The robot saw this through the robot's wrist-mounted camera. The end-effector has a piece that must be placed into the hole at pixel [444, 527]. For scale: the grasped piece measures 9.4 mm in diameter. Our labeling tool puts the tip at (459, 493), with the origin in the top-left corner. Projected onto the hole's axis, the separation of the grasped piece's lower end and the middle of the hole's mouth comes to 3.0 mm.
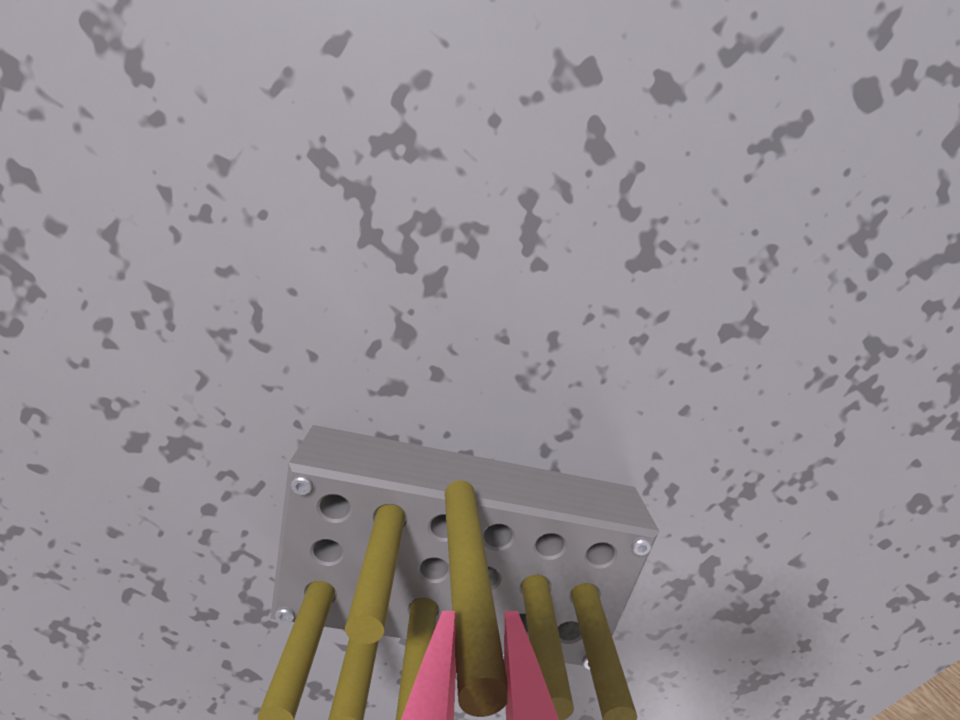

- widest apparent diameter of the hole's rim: 29 px
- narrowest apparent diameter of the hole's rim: 24 px
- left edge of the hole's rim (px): (430, 527)
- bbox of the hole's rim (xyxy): [430, 515, 459, 539]
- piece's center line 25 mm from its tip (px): (466, 546)
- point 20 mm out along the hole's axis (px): (441, 574)
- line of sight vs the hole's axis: 39.6 degrees
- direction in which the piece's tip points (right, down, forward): [-0.11, -0.29, 0.95]
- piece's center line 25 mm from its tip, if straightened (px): (458, 551)
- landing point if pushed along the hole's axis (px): (459, 487)
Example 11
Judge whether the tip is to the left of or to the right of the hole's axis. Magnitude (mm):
4 mm right
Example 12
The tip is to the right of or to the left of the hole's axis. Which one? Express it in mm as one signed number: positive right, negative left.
4
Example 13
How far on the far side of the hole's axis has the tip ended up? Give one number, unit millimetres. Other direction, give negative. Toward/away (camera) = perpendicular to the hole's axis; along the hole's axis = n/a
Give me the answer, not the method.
-16
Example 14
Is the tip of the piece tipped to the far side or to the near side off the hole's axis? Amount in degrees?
3.4 degrees to the far side
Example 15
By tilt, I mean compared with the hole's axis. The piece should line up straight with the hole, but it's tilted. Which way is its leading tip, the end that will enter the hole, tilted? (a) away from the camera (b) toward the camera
a
